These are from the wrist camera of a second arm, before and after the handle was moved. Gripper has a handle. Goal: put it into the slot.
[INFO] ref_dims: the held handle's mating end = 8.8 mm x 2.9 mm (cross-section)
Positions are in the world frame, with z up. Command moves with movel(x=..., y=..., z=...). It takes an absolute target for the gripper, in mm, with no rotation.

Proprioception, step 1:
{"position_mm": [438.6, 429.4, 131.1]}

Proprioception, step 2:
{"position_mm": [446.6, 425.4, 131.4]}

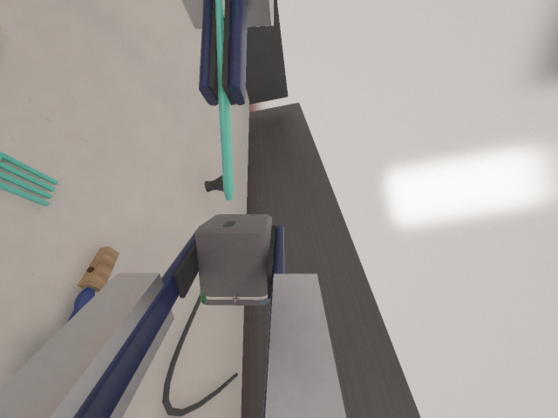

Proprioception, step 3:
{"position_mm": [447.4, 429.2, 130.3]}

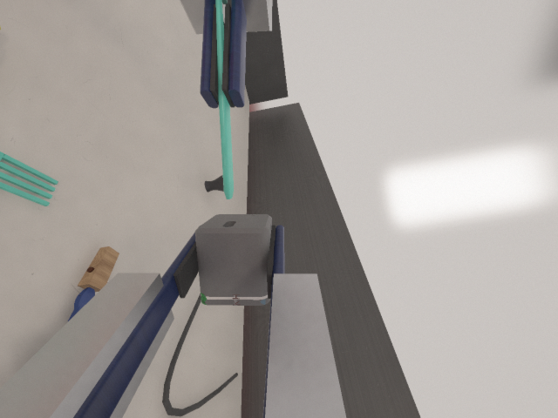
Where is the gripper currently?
[447.4, 429.2, 130.3]
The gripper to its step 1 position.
movel(x=438.6, y=429.4, z=131.1)
